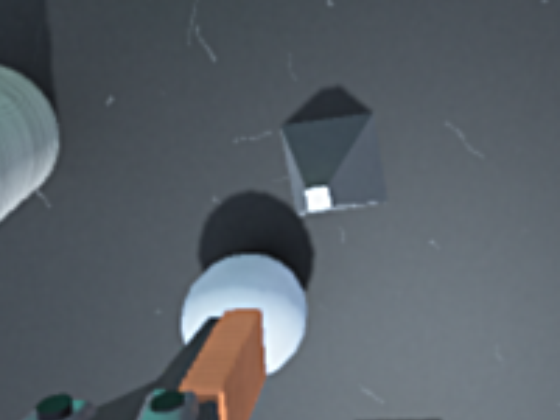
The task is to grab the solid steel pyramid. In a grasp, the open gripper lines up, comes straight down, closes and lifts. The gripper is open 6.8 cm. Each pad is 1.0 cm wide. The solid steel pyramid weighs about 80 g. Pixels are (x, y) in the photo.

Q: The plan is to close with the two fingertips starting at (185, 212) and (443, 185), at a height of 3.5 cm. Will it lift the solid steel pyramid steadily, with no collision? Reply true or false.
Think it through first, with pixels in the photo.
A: Way in: clear.
Between the pads: nothing. They close 0.4 cm short of it.
Answer: false
